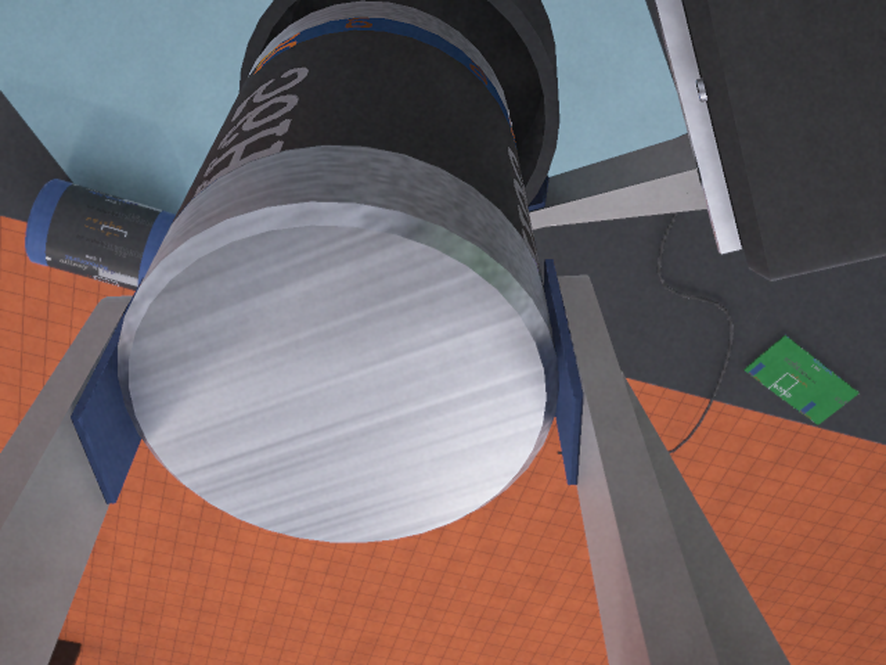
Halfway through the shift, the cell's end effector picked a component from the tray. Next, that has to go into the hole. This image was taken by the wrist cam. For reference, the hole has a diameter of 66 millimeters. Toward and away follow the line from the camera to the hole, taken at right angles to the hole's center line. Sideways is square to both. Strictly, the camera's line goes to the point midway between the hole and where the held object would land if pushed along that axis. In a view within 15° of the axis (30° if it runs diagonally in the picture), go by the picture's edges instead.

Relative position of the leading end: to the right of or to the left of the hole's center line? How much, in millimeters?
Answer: Left, 3.3 mm

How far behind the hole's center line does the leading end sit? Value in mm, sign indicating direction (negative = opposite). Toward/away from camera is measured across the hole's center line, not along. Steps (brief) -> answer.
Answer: Leading end at (375, 138), hole at (397, 122)
Gap along the axis ≈ 4.4 mm
Pushed straight in, it lands at (378, 130)
Its miss has a component of 15.1 px away from the viewer
Scale that way ≈ 4.15 px/mm
Offset = 15.1 / 4.15 = 3.6 mm
Final answer: 3.6

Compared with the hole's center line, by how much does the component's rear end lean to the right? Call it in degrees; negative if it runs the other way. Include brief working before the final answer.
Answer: Leading end at (375, 138)
50 mm back along its center line: (360, 254)
If it were straight, that would be at (331, 252)
The difference has a component of 27.7 px to the right
At about 5.8 px/mm, that's 27.7 / 5.8 = 4.8 mm
Its rear end leans asin(4.8 / 50) = 6° that way, so its leading end points to the left
Final answer: 6

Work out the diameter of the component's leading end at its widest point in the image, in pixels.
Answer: 254 px

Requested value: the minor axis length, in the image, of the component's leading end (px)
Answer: 236 px

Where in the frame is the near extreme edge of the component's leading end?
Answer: (419, 18)

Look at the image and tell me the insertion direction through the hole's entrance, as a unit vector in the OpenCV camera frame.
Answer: [0.09, -0.58, 0.81]

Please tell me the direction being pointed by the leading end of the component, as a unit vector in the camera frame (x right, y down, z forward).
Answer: [-0.01, -0.59, 0.81]
